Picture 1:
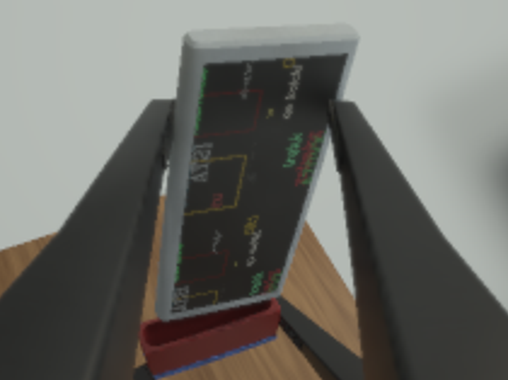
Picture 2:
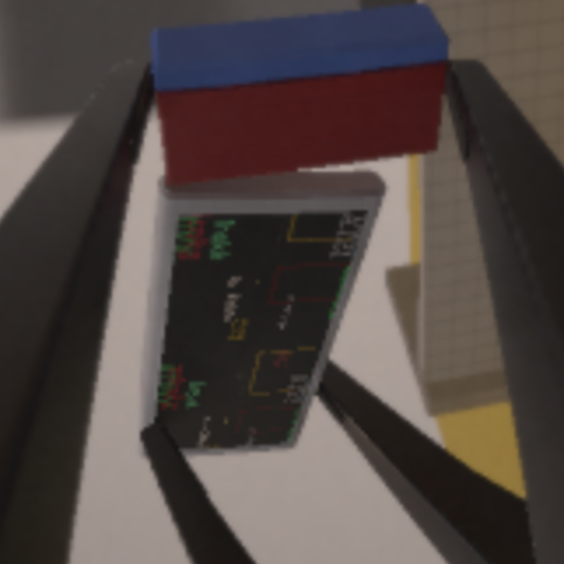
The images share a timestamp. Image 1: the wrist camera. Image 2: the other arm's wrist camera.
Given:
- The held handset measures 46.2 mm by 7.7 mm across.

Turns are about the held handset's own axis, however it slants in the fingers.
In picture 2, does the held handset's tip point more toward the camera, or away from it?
toward
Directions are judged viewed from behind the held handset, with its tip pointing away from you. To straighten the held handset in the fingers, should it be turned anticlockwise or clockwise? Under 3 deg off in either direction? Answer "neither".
clockwise
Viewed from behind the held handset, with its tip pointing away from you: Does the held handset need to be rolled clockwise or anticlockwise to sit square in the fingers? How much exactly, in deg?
23 deg clockwise
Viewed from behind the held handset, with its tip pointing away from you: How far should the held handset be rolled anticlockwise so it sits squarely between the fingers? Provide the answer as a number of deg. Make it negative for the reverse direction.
-23
